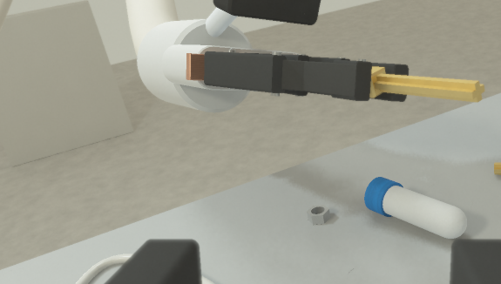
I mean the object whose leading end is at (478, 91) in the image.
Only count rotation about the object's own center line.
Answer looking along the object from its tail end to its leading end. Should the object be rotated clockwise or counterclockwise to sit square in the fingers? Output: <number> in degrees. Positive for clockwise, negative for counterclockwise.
-24

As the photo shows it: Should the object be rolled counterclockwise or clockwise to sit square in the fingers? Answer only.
Clockwise

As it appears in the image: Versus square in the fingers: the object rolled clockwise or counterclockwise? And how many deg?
Counterclockwise, 24°

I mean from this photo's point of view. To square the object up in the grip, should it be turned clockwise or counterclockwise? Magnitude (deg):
Clockwise, 24°
